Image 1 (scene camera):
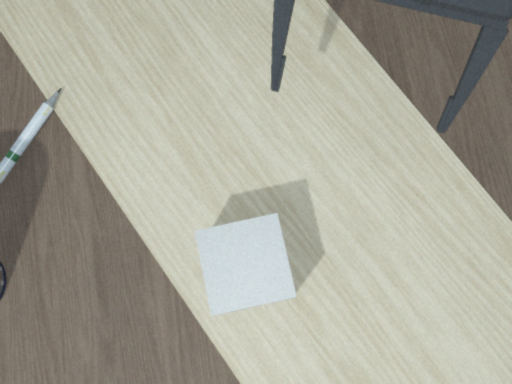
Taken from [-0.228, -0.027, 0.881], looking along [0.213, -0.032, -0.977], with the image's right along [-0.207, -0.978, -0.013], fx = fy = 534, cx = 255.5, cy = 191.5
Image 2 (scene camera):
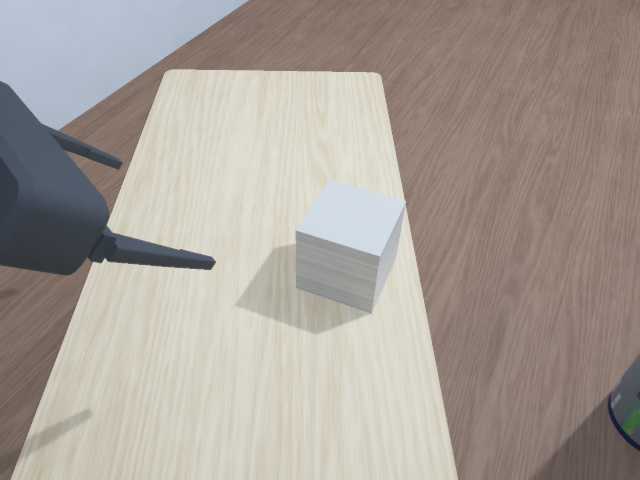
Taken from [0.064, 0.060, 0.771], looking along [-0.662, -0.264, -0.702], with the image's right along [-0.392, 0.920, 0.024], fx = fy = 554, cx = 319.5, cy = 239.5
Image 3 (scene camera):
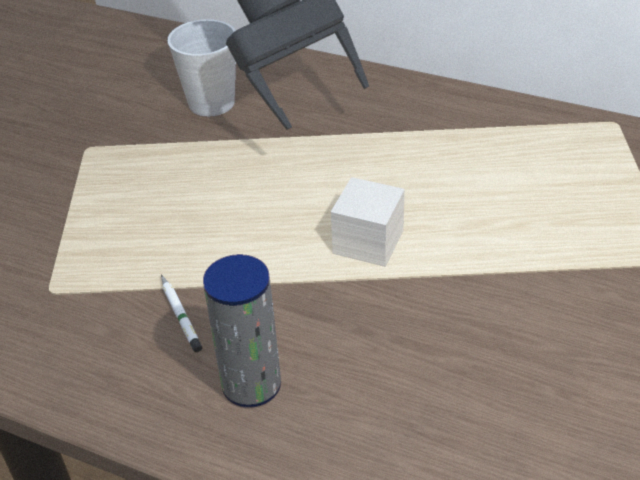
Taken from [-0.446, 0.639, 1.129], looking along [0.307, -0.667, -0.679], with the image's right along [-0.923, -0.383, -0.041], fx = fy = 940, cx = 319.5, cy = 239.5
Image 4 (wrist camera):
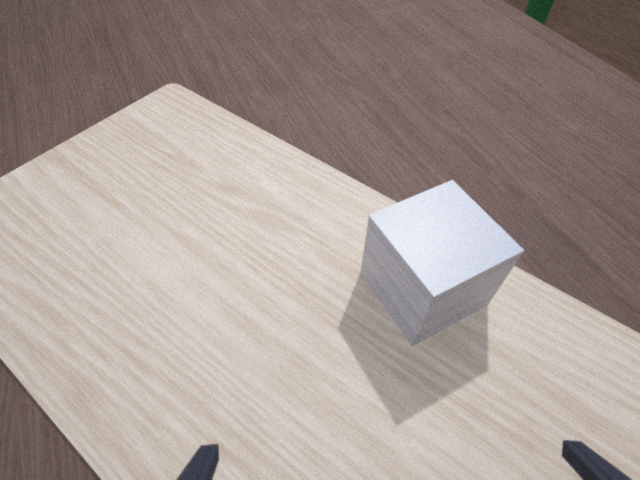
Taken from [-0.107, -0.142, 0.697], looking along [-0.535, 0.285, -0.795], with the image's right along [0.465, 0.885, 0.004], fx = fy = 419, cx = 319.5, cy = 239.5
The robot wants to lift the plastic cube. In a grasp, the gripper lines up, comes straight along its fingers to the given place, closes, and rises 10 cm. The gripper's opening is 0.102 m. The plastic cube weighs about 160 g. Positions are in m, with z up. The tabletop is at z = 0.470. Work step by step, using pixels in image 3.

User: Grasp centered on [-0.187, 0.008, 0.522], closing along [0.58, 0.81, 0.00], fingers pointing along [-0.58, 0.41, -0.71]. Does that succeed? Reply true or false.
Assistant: Open fingertips: [303, 240] and [391, 200]
Their height above the table: 0.052 m
Way in: a finger hits the plastic cube at [388, 192].
Answer: false
